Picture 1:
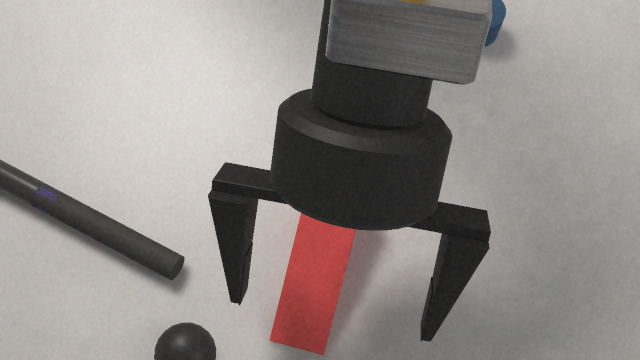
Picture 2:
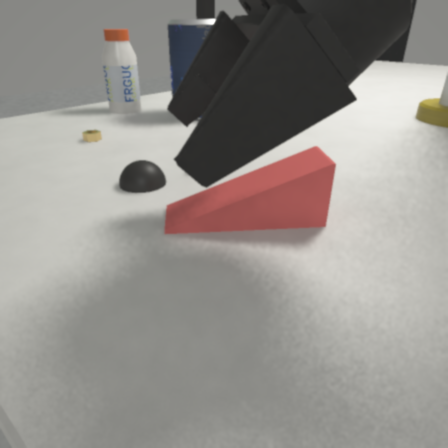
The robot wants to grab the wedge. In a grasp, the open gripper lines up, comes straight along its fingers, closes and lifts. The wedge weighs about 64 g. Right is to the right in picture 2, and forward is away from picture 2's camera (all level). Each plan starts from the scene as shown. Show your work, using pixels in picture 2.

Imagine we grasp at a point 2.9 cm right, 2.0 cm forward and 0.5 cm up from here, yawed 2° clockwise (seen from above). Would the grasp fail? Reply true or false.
Open fingertips: (225, 104) and (251, 146)
Their height above the table: 6.1 cm
Way in: clear.
Between the pads: nothing. They close 3.3 cm to the side of it.
Answer: true

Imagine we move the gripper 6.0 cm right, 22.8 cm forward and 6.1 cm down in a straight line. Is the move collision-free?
Path of the gripper's tip: (181, 139) to (256, 134)
Height above the table: 5.7 cm to -0.4 cm
After 20.3 cm, a finger hits the table at (246, 128).
Answer: No.

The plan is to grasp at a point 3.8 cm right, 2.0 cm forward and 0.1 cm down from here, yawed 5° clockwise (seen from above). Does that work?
Open fingertips: (242, 112) and (267, 158)
Their height above the table: 5.6 cm
Way in: clear.
Between the pads: nothing. They close 2.4 cm to the side of it.
Answer: No.

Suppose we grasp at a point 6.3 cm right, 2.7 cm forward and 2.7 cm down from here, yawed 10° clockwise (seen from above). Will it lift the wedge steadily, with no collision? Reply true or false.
Open fingertips: (304, 203) and (281, 147)
Their height above the table: 3.0 cm
Way in: clear.
The fingers overlap it by 2.3 cm from their tips.
Width at the pads: 3.5 cm
Once gripped, the pads press on it head-on.
Weight: about 64 g
Center of mass: (266, 197)
The pads can hold that.
Answer: true
